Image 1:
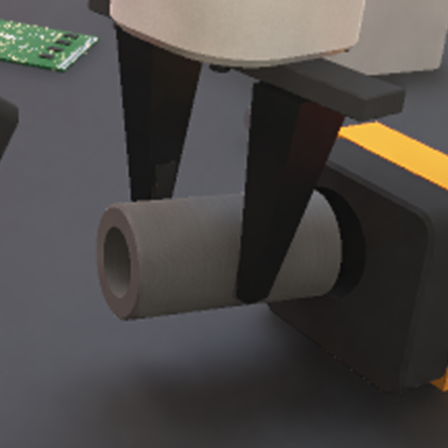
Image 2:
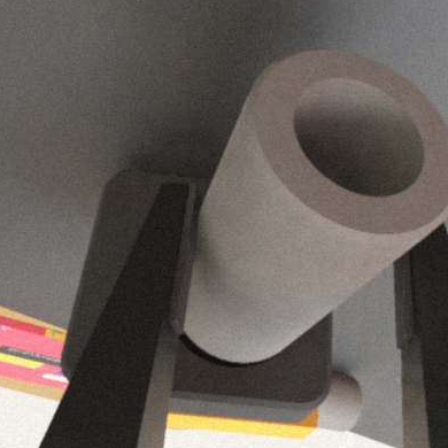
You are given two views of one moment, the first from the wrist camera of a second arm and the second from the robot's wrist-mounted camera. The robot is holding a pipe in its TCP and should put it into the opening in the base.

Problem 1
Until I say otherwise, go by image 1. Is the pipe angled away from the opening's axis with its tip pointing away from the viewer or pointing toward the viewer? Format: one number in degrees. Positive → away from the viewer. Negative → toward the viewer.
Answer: -9
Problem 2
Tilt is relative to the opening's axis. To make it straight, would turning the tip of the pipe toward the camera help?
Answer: No
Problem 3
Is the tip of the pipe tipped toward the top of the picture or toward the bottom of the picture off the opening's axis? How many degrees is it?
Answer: 6 degrees down
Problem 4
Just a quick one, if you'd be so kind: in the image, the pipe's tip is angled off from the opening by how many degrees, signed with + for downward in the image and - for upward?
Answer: +6°
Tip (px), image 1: (310, 241)
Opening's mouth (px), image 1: (325, 241)
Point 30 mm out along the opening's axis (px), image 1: (244, 260)
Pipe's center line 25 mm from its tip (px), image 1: (233, 249)
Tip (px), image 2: (240, 293)
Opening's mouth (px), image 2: (236, 297)
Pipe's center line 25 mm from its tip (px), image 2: (276, 245)
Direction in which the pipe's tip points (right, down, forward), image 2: [-0.29, 0.45, 0.84]
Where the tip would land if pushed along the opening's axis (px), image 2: (238, 301)
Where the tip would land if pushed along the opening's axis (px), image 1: (324, 238)
